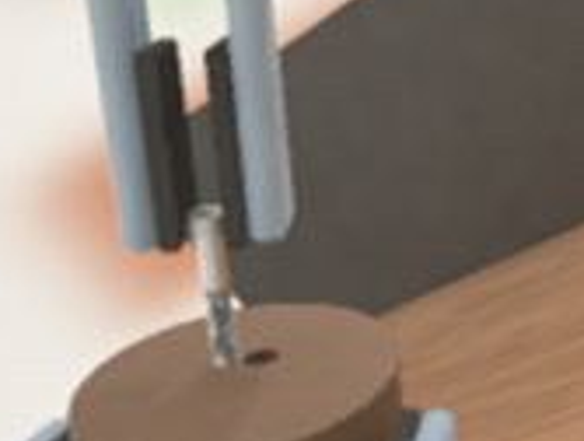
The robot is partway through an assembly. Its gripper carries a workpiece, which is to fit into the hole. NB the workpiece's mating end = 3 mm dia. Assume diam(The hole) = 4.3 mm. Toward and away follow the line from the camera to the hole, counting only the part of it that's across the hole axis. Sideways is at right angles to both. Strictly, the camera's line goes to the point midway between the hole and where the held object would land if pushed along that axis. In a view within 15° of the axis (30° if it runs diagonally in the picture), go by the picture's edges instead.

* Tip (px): (228, 360)
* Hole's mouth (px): (261, 357)
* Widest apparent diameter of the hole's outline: 38 px
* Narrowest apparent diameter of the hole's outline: 16 px
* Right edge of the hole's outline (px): (279, 353)
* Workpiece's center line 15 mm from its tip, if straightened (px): (213, 243)
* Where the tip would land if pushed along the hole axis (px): (228, 361)
